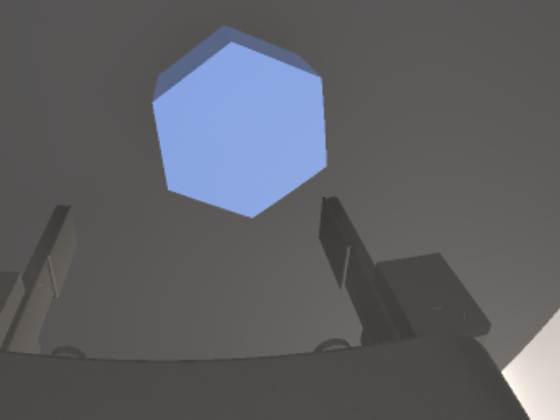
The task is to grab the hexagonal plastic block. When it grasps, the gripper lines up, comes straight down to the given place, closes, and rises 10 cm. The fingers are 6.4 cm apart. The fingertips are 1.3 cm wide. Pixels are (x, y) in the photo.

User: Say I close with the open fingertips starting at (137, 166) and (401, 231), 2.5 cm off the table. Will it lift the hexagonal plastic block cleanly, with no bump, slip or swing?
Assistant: No
